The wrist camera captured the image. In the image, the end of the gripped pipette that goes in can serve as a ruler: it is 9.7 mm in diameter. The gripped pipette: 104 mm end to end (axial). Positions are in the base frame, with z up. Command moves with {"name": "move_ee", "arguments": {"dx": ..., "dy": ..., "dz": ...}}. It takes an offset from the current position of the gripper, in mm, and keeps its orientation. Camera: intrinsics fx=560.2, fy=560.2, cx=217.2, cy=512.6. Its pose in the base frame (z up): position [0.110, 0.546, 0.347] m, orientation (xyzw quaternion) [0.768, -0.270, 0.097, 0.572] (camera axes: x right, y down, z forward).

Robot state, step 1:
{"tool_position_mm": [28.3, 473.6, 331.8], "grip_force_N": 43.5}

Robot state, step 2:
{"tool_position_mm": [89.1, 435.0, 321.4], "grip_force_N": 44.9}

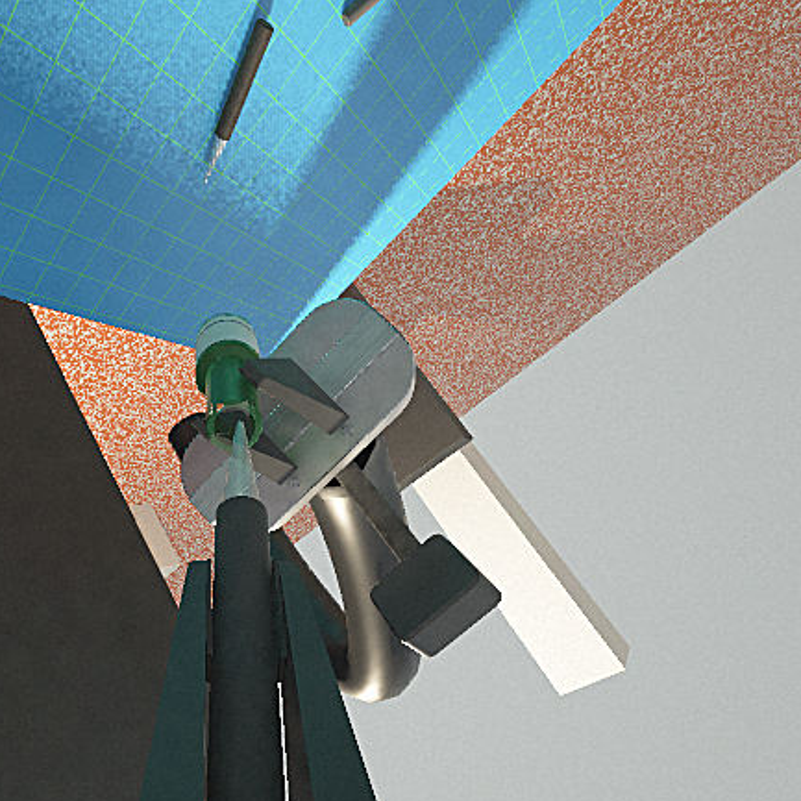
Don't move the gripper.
{"name": "move_ee", "arguments": {"dx": 0.0, "dy": 0.0, "dz": 0.0}}
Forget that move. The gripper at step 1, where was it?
[28.3, 473.6, 331.8]
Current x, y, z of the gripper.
[89.1, 435.0, 321.4]
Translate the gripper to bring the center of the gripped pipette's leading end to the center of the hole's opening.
{"name": "move_ee", "arguments": {"dx": -2.6, "dy": -12.6, "dz": -6.2}}
